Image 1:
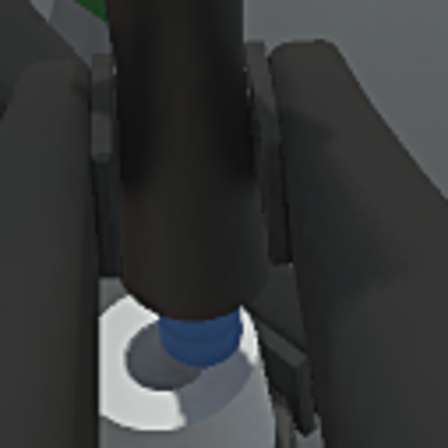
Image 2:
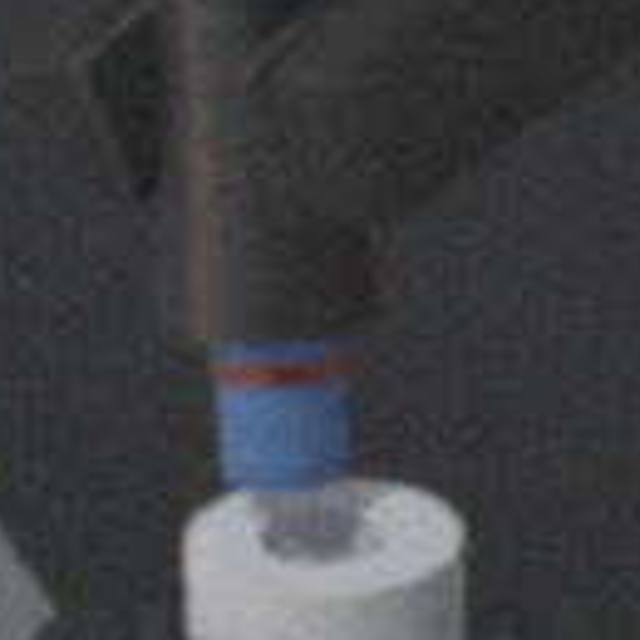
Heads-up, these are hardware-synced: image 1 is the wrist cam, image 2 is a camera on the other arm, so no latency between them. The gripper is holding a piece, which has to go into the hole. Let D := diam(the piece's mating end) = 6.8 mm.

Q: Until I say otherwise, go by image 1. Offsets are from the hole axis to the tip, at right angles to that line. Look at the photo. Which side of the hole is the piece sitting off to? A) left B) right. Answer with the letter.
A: B

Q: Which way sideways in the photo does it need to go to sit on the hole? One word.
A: left

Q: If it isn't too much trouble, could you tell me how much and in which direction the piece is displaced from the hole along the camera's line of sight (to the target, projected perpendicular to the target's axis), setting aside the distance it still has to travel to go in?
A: 1.1 mm toward the camera

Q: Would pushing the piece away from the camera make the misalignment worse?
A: No

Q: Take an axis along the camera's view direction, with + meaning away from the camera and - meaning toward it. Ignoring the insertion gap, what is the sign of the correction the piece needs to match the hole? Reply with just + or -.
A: +

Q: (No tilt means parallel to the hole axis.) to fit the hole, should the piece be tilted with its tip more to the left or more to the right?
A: right

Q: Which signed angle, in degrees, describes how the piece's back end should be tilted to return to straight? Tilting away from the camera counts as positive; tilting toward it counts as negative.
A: +4°
